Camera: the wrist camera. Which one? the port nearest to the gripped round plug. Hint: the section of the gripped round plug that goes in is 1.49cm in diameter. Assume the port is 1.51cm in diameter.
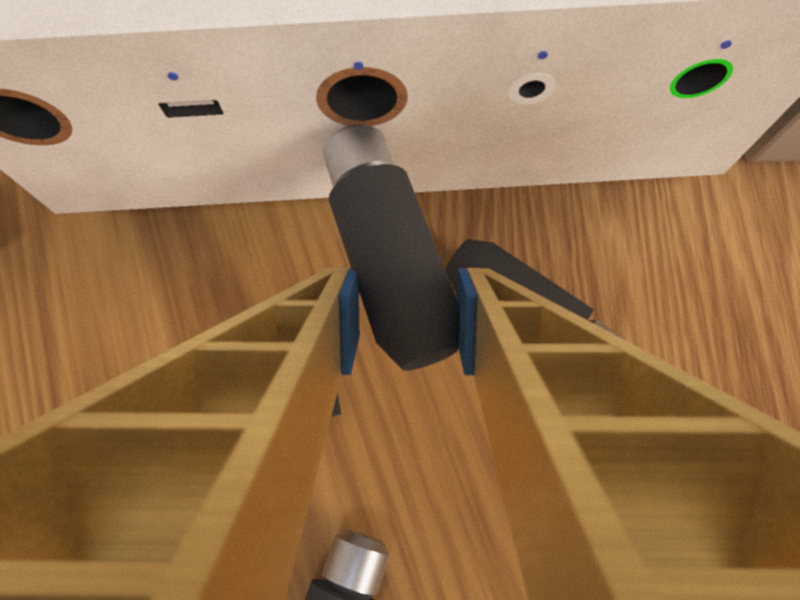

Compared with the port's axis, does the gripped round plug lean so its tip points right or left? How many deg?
15° left
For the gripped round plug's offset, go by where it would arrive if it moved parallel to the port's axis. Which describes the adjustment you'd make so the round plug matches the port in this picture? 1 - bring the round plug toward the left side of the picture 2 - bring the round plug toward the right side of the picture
2
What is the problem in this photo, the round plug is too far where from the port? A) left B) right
A
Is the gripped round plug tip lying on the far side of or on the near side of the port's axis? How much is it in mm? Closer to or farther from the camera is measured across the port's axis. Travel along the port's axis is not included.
12.3 mm to the far side
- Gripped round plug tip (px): [350, 139]
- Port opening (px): [362, 99]
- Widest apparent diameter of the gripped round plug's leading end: 45 px
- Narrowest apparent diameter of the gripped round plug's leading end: 26 px
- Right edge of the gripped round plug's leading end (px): [371, 133]
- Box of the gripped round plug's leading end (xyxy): [328, 124, 371, 153]
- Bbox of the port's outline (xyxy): [326, 74, 397, 120]
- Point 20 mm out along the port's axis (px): [366, 180]
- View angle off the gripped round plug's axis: 56°
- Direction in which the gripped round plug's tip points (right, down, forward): [-0.32, -0.90, 0.31]
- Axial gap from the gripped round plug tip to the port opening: 1.5 mm
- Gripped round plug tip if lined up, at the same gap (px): [362, 104]
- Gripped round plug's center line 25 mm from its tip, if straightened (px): [354, 236]
